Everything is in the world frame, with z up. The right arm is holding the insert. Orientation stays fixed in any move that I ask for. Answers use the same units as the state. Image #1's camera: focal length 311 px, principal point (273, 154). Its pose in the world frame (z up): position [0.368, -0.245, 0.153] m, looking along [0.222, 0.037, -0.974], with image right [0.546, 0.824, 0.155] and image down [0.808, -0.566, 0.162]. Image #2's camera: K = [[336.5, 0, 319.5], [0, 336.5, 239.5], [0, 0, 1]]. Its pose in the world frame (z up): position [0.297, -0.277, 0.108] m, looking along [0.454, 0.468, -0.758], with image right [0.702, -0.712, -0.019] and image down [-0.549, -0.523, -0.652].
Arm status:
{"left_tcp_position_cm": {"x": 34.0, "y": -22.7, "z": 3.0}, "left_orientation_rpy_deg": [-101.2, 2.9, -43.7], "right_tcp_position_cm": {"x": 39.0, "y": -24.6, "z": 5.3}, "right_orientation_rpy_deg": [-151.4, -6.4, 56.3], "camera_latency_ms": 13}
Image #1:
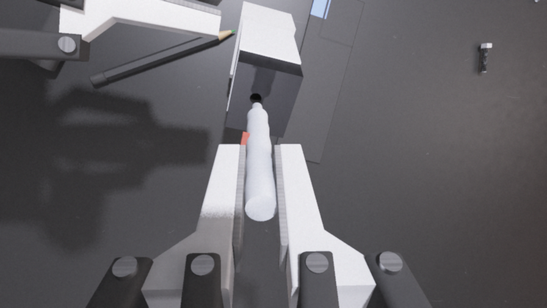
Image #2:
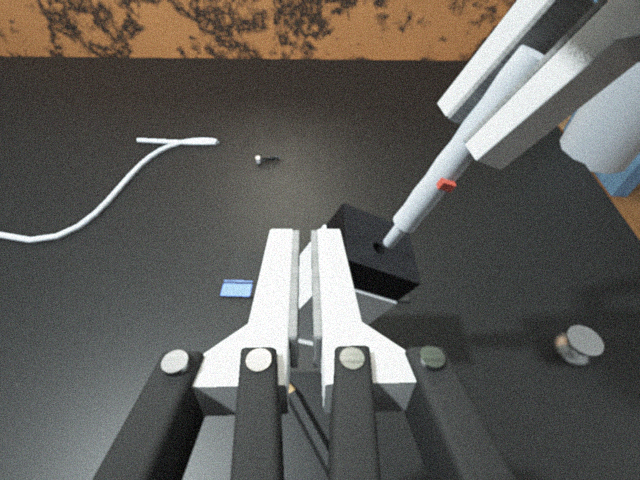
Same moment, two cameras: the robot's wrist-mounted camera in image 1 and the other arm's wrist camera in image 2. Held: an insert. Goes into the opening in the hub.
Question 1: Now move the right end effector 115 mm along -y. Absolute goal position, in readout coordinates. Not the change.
{"x": 39.0, "y": -36.1, "z": 5.3}

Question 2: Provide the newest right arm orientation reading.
[-151.4, -6.4, 56.3]
